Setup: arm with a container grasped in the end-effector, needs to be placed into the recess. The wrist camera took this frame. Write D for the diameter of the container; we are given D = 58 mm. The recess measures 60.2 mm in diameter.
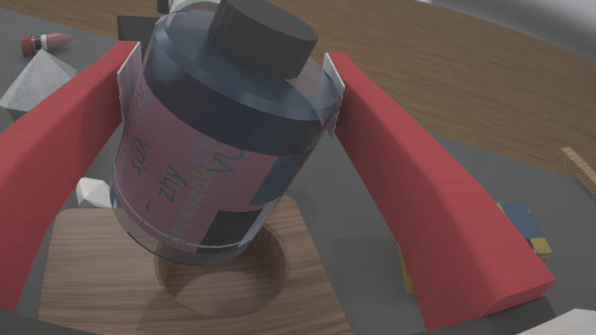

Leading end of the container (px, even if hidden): [183, 203]
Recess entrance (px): [222, 257]
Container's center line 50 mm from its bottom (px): [232, 98]
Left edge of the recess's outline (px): [157, 257]
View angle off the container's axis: 44 degrees
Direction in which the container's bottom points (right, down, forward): [-0.40, 0.81, 0.43]
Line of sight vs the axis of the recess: 34 degrees
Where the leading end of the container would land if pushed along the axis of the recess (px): [188, 261]
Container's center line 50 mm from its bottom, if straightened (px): [178, 89]
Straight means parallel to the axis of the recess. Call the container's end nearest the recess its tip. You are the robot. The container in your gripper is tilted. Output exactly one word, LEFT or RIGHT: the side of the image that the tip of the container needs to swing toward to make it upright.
RIGHT
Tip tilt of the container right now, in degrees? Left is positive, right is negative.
+19°
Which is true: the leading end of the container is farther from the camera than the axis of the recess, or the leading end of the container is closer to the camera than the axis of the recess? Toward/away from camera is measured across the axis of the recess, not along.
Closer
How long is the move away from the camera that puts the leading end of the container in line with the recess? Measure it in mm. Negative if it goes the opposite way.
1.8
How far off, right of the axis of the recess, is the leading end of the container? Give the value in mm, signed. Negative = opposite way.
-15.7
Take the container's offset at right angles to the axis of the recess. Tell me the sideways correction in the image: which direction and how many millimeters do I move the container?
Right, 15.7 mm
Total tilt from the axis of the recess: 19 degrees
